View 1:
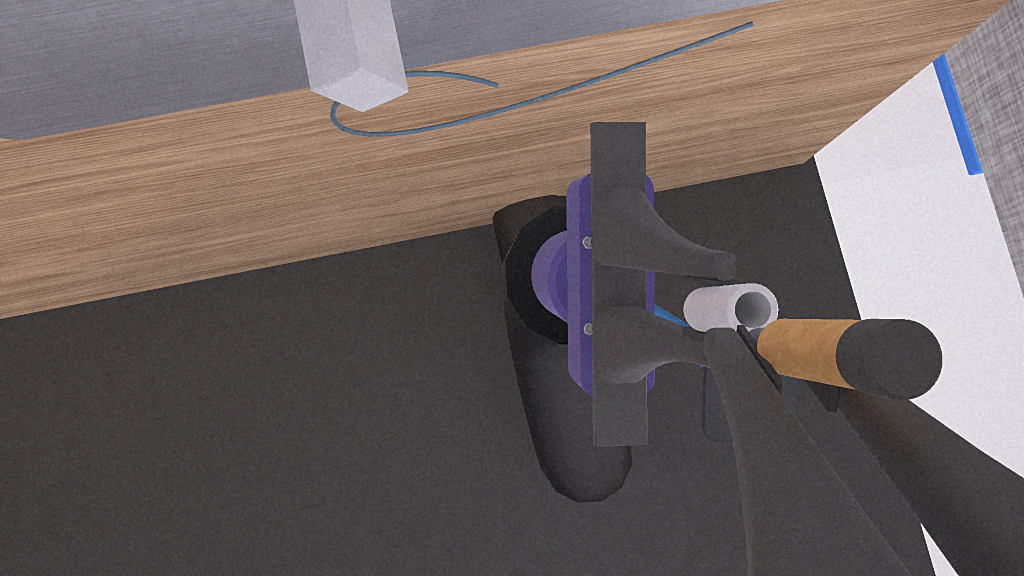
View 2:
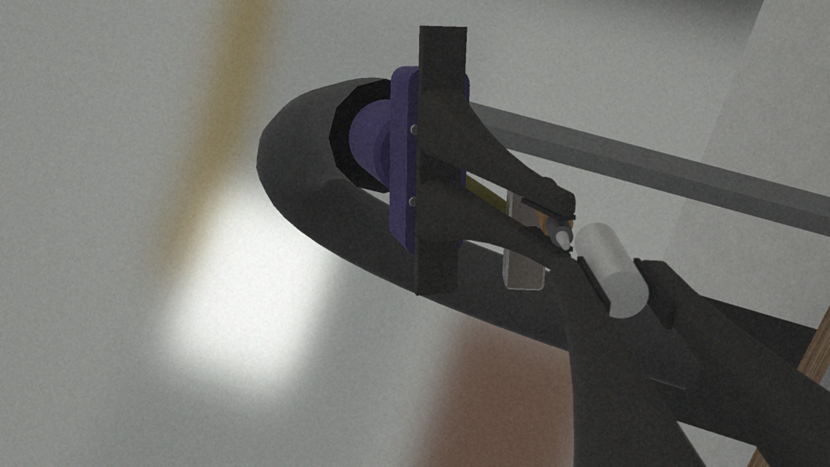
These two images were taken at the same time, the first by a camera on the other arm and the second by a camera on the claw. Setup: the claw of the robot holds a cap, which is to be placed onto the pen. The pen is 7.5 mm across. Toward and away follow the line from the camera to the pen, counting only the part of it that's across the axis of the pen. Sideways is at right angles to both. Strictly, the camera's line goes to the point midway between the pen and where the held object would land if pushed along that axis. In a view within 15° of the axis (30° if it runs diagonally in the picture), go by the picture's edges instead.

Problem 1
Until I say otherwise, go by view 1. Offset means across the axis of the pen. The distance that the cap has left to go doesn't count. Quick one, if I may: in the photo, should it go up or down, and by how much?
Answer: Down, 7.3 mm
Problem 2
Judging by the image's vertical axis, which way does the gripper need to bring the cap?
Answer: Down
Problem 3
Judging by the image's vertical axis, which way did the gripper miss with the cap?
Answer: Up
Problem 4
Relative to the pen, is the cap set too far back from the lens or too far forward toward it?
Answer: Too far back from the lens, 3.4 mm.
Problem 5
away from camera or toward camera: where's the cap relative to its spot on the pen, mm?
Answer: away from camera, 3.4 mm
